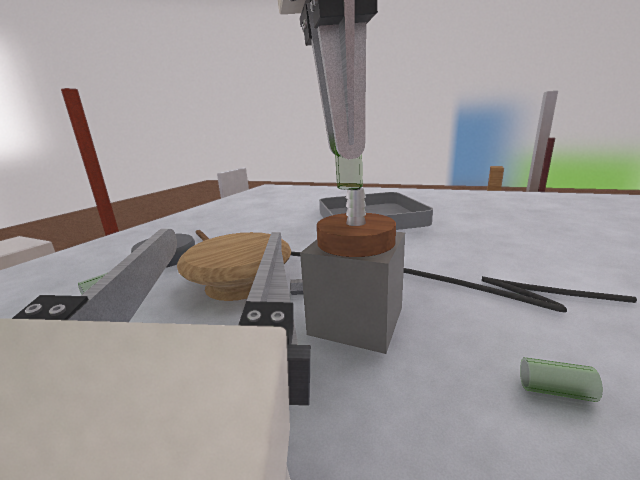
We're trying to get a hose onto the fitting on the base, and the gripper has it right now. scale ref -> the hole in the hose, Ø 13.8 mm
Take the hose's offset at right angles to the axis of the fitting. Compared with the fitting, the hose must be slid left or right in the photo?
Right
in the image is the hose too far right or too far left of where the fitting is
too far left
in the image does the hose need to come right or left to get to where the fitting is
right
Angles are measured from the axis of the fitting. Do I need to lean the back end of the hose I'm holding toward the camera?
No.
